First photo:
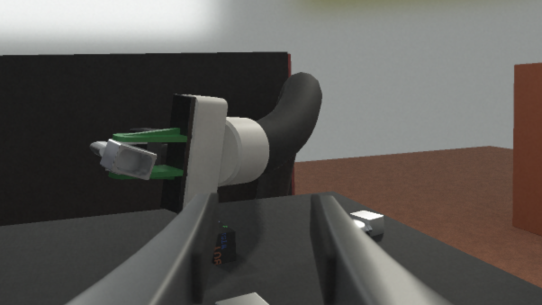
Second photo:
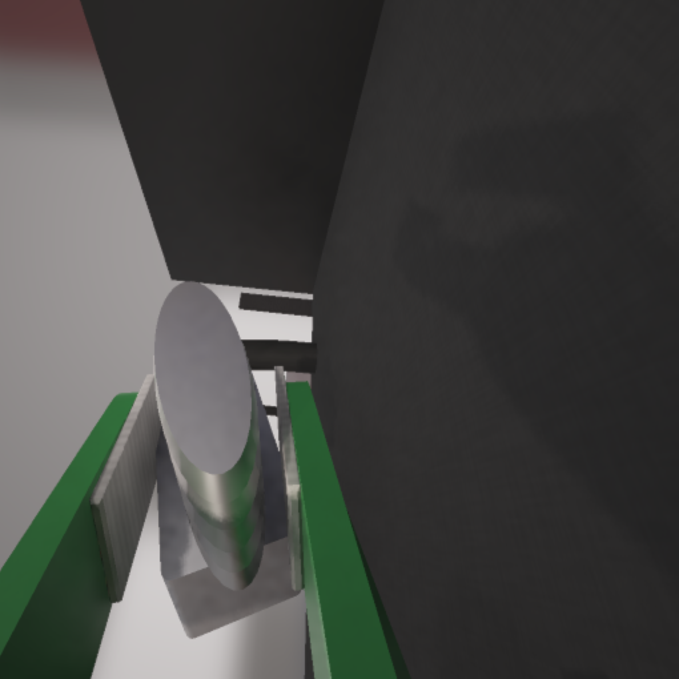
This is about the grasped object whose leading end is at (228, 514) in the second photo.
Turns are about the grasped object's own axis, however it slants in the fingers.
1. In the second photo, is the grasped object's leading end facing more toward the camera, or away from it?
away

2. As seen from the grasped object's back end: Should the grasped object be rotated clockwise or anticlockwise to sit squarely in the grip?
clockwise
